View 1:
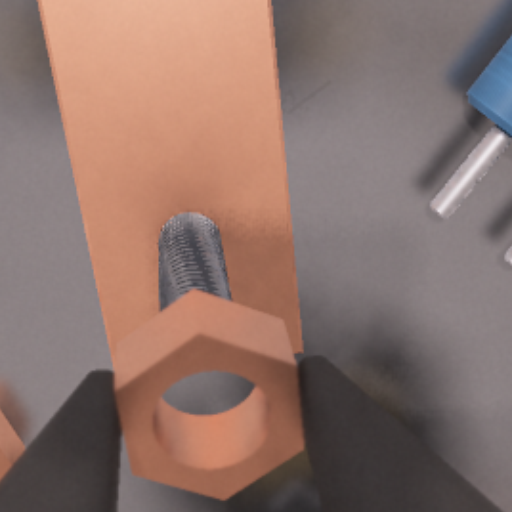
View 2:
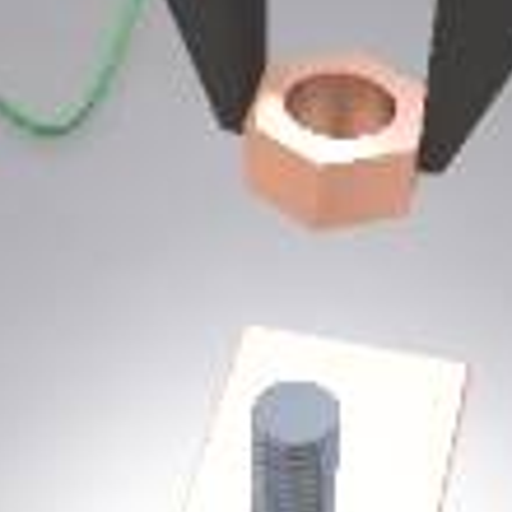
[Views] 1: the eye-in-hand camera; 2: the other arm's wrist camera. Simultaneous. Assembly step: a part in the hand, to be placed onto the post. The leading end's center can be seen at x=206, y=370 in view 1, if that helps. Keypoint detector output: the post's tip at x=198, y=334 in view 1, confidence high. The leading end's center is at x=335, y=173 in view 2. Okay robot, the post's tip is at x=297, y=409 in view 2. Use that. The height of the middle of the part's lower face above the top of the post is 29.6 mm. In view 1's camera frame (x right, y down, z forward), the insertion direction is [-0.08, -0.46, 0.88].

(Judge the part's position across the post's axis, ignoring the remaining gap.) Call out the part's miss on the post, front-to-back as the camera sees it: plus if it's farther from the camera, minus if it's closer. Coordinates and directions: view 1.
-11.3 mm
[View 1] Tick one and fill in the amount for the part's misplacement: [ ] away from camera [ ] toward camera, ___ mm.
Toward camera, 11.3 mm
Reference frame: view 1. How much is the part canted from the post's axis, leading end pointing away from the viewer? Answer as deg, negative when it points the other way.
-1
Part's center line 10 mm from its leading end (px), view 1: x=212, y=420
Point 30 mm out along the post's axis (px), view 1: x=209, y=451
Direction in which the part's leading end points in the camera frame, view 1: [-0.10, -0.48, 0.87]
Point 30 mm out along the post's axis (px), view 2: x=306, y=228
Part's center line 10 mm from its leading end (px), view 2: x=340, y=106
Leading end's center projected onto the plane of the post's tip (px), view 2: x=323, y=350
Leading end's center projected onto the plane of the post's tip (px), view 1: x=195, y=267
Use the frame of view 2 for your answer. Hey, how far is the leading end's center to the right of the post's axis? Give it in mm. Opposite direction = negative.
2.9
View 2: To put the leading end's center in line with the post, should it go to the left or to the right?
Left
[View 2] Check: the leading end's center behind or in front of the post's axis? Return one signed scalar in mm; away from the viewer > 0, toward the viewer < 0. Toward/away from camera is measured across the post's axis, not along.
10.9
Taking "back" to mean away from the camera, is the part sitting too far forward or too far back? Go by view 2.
too far back
